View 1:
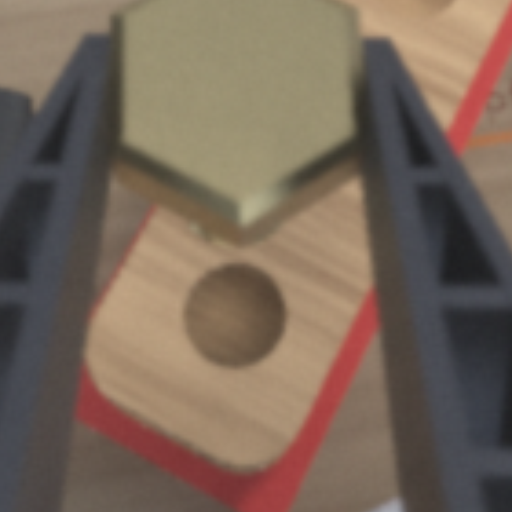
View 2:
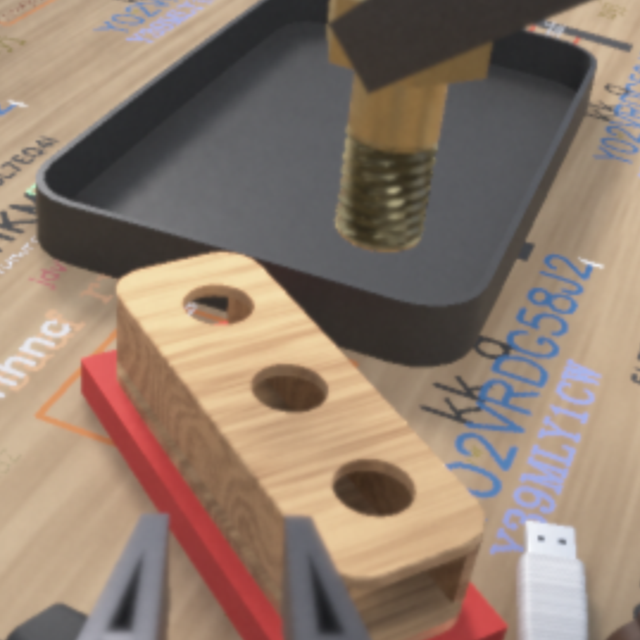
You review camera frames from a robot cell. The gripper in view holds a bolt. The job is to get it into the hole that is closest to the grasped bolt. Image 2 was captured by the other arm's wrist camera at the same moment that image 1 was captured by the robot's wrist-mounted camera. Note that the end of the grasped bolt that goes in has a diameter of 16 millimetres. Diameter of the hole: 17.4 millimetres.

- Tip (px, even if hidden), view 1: [235, 189]
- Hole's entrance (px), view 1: [235, 314]
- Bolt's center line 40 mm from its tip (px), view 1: [236, 97]
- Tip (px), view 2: [378, 230]
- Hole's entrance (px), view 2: [373, 487]
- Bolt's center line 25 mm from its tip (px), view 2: [397, 102]
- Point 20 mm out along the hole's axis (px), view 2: [387, 411]
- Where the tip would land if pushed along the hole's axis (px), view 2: [340, 471]
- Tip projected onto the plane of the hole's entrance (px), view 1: [234, 268]
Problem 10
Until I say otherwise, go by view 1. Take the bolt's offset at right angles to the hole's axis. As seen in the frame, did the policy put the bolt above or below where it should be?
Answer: Above
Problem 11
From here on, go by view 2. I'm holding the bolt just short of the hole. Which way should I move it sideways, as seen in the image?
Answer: Right.
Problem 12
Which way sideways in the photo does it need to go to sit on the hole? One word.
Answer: right
